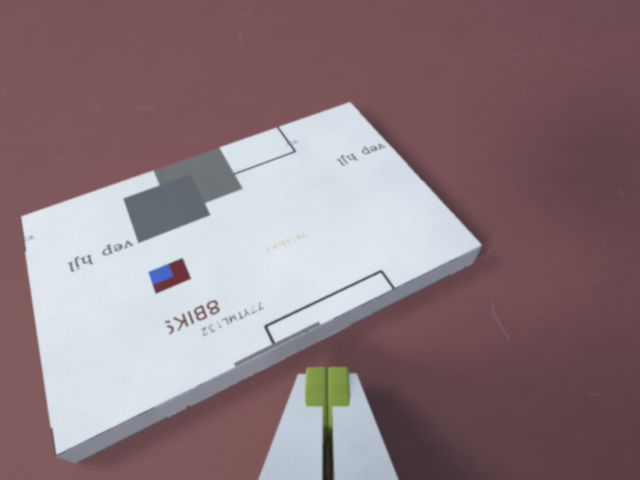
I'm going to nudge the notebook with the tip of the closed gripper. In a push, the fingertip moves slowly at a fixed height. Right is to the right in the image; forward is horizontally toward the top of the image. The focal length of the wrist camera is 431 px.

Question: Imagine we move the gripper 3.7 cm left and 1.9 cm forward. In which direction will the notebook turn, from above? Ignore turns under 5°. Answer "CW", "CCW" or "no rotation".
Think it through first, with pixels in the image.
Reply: The push goes from (327, 391) to (209, 333).
In the image, it goes mostly left.
The center of mass is at (245, 240).
The push's line passes below the center of mass.
Pushing left, below the center of mass, turns it clockwise.
Answer: CW

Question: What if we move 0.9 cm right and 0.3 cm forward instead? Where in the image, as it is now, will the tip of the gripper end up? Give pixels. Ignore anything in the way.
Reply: (356, 379)
